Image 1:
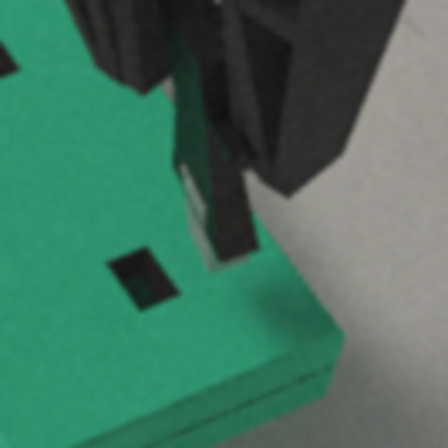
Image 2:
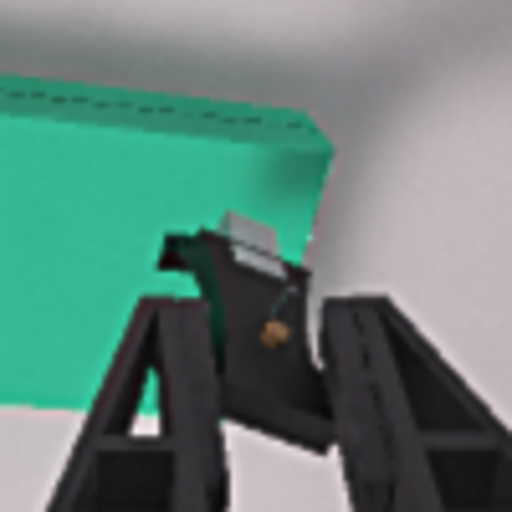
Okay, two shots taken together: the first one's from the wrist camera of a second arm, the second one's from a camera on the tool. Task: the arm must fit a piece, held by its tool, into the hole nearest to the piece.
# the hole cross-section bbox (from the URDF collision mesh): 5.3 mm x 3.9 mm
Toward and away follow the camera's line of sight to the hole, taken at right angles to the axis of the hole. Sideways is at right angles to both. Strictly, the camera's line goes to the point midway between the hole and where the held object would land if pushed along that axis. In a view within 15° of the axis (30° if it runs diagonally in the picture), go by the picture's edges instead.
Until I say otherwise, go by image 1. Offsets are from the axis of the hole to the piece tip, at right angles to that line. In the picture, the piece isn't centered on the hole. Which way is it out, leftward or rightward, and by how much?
Rightward, 5.1 mm
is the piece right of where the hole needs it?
yes
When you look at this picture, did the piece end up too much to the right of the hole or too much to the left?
right
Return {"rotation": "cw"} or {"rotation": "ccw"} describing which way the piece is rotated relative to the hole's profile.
{"rotation": "cw"}
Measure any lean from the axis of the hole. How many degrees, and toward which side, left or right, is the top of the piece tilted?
13 degrees, left
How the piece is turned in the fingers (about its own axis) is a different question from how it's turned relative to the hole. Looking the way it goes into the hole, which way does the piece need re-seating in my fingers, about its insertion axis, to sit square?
Counterclockwise
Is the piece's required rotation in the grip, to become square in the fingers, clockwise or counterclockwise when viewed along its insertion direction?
Counterclockwise
